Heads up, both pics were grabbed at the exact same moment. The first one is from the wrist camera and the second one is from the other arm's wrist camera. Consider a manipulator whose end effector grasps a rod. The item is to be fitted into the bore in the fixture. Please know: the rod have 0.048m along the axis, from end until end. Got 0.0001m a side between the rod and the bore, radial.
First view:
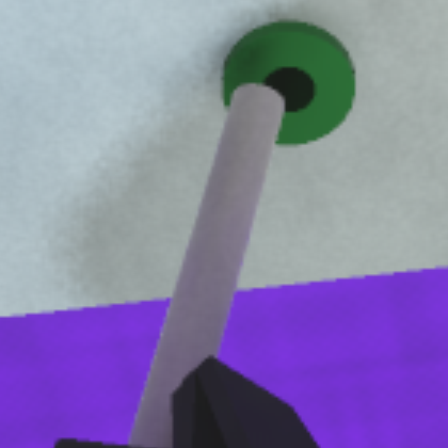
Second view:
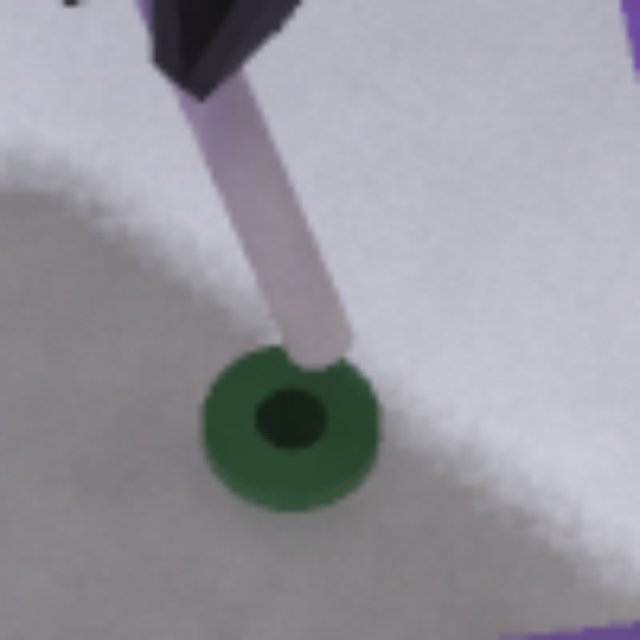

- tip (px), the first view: (258, 101)
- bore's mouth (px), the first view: (288, 89)
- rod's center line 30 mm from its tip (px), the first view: (176, 388)
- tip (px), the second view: (321, 343)
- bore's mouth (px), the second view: (291, 419)
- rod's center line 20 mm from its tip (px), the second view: (231, 134)
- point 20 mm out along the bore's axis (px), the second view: (289, 256)
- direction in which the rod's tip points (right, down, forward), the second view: [0.33, 0.74, 0.59]
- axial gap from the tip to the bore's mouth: 5 mm
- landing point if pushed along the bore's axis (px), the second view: (321, 385)
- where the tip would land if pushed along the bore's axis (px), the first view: (258, 71)
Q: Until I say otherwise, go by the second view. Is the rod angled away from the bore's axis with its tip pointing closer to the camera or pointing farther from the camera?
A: closer
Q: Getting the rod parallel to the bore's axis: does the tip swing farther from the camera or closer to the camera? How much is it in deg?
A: farther, 13°
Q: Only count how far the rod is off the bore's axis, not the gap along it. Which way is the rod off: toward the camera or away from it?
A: Away from the camera, 3 mm.
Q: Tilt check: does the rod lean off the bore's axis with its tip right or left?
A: right
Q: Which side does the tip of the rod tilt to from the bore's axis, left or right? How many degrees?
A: right, 17°
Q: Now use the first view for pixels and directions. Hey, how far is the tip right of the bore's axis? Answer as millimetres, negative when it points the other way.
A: -3
